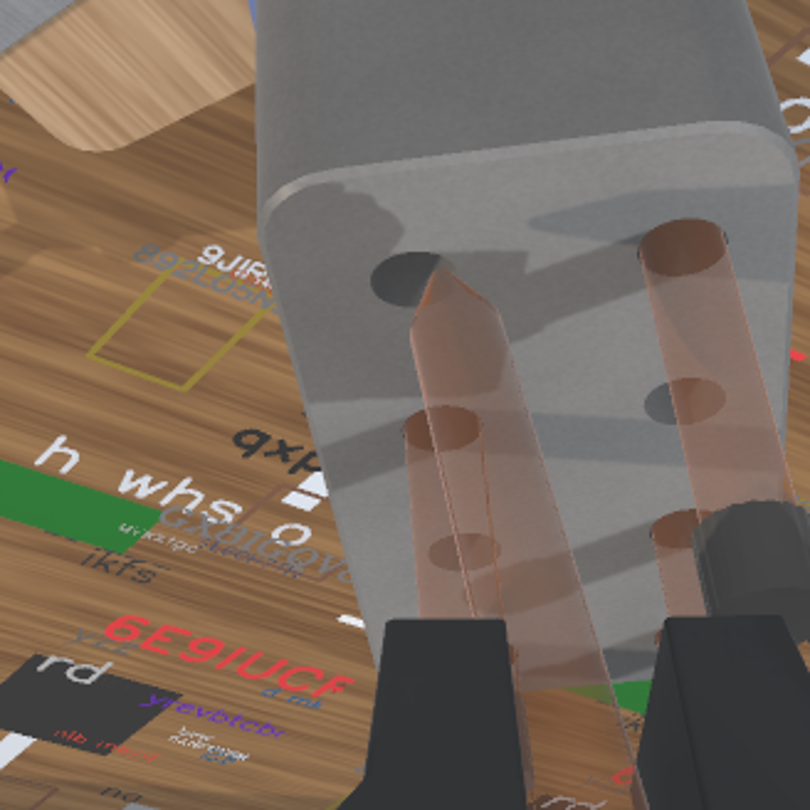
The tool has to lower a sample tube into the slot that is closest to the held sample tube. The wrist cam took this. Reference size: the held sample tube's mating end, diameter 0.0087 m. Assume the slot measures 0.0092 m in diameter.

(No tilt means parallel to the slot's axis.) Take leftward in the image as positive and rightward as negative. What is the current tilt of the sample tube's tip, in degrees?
5°

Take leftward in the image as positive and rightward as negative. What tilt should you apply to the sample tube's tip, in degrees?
-5°

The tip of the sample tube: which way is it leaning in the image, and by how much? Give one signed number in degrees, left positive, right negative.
5°

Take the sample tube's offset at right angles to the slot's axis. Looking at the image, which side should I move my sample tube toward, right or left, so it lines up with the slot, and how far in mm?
Left, 2.7 mm

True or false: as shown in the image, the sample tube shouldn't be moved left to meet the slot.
False

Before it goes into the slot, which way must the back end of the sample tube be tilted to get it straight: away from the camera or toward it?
The back end must be tilted 12° away from the camera.

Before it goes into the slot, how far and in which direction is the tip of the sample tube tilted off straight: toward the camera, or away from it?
12° away from the camera

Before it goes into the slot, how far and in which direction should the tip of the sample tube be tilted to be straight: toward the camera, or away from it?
12° toward the camera

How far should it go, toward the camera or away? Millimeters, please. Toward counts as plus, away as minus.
-9.6 mm

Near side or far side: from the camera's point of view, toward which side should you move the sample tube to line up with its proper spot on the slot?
Far side
